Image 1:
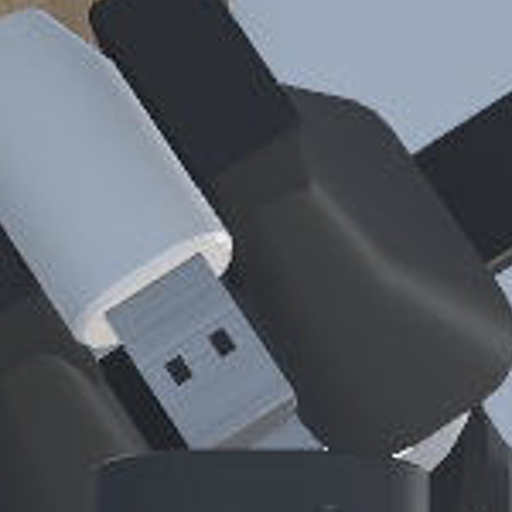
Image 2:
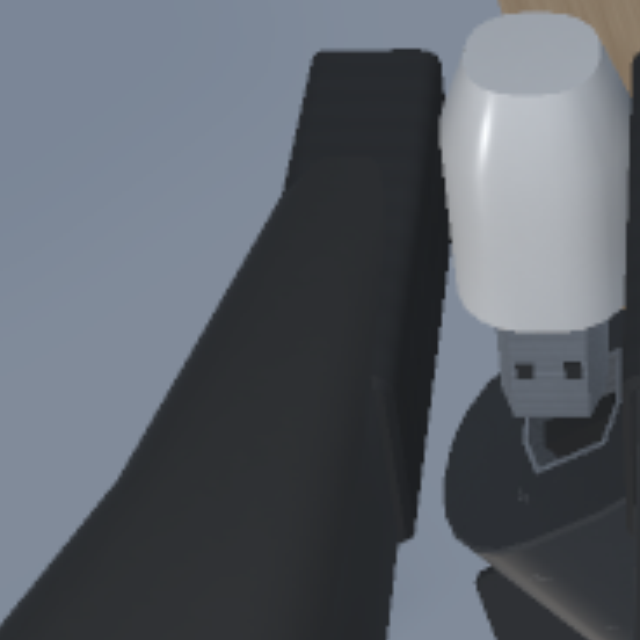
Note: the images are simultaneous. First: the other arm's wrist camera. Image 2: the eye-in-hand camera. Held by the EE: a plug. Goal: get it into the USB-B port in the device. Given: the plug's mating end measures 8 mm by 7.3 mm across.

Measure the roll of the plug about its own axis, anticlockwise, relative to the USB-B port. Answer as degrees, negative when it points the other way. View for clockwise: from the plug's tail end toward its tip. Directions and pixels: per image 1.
-1
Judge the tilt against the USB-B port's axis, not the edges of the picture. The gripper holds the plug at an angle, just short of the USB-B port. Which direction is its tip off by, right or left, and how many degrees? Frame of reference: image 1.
Right, 33 degrees
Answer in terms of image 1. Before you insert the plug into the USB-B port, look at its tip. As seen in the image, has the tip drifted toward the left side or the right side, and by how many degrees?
The right side, 33 degrees
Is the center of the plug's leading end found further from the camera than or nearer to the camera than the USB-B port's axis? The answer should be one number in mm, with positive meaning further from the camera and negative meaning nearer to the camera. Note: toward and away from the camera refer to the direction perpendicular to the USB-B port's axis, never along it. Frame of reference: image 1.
-1.7
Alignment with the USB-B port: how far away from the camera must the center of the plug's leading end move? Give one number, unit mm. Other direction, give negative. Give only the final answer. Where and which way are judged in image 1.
1.7
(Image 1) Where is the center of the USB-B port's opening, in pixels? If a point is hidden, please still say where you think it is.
(252, 472)
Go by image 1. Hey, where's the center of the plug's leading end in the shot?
(250, 435)
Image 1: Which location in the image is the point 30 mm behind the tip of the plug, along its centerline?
(22, 91)
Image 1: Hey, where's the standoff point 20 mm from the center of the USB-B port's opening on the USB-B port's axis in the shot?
(255, 198)
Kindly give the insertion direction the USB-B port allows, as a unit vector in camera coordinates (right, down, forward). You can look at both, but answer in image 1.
[0.00, 0.99, -0.14]
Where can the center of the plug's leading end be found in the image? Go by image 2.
(555, 380)
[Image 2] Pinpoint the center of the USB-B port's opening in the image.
(572, 413)
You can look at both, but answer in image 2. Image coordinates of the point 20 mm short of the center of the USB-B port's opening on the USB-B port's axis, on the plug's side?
(405, 269)
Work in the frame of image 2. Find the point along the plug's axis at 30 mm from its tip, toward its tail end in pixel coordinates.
(534, 92)
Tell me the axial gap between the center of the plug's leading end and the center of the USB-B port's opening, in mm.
2.3 mm
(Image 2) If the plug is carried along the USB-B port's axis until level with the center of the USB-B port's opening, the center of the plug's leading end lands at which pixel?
(572, 395)
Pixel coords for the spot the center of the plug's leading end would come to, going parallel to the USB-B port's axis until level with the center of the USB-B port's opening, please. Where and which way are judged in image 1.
(250, 467)
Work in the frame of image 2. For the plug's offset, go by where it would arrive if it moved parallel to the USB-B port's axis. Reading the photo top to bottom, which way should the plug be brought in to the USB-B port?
Toward the bottom
